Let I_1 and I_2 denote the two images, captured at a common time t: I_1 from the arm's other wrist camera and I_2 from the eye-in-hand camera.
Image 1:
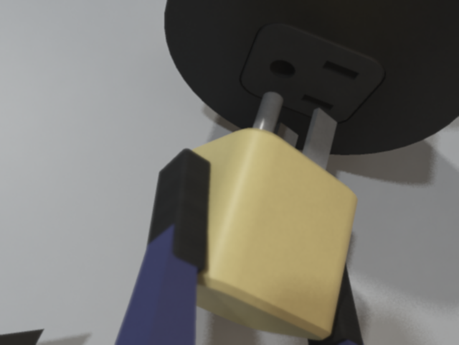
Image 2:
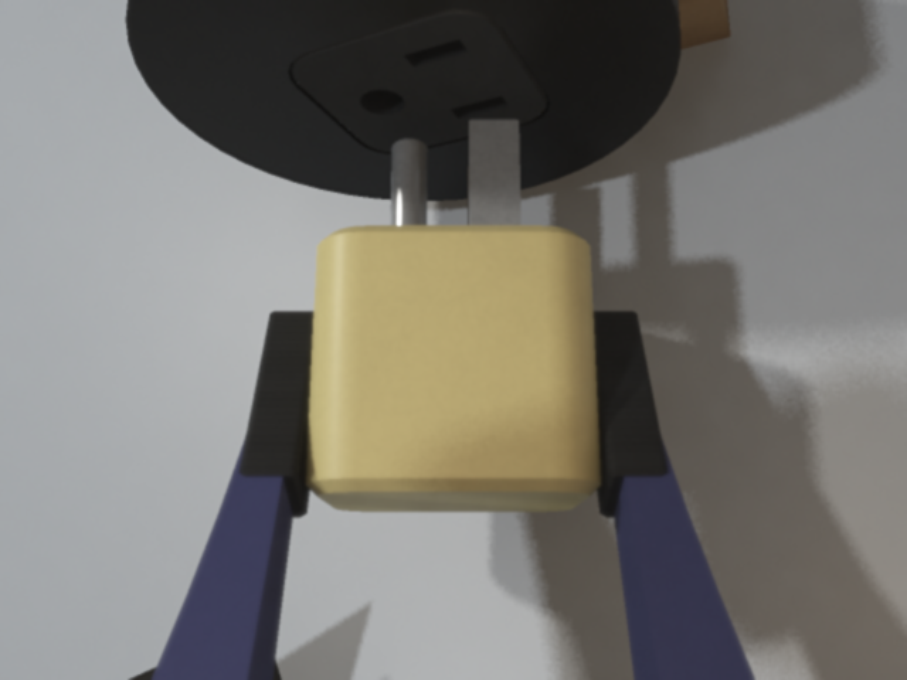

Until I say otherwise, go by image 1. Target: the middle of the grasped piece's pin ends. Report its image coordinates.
(291, 110)

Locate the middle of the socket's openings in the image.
(306, 79)

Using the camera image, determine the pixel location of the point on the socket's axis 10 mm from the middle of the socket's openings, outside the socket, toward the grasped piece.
(297, 115)

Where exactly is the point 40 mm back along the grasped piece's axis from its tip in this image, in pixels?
(243, 272)

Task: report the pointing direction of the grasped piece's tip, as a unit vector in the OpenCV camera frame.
[0.30, -0.86, 0.40]

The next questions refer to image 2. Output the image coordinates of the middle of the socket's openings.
(422, 91)

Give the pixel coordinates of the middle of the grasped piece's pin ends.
(453, 144)

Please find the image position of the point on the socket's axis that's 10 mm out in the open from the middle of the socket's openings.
(420, 161)

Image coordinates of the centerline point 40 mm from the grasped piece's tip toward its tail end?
(453, 439)

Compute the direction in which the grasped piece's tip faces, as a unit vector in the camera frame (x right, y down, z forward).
[0.00, -0.96, 0.27]

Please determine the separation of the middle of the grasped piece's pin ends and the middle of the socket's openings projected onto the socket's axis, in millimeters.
3.0 mm

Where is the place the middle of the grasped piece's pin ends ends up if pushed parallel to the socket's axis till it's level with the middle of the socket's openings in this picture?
(453, 125)

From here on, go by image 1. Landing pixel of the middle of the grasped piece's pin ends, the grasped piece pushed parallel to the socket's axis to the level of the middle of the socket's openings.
(294, 100)

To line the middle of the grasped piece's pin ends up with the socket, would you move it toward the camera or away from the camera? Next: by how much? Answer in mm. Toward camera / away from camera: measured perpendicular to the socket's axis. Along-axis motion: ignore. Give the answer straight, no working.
Toward, 8.7 mm

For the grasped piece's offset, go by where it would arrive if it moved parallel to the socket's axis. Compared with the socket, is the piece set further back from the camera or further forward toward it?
Further back

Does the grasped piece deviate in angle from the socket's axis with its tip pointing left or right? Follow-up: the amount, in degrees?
Right, 1 degree

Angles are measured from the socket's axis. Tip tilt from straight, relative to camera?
2° toward the camera.

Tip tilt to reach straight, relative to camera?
2° away from the camera.

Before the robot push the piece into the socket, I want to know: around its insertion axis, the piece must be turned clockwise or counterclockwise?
Counterclockwise

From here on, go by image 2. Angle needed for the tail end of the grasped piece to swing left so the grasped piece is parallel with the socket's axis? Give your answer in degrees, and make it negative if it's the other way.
1

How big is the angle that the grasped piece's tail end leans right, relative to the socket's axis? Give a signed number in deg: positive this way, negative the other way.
1
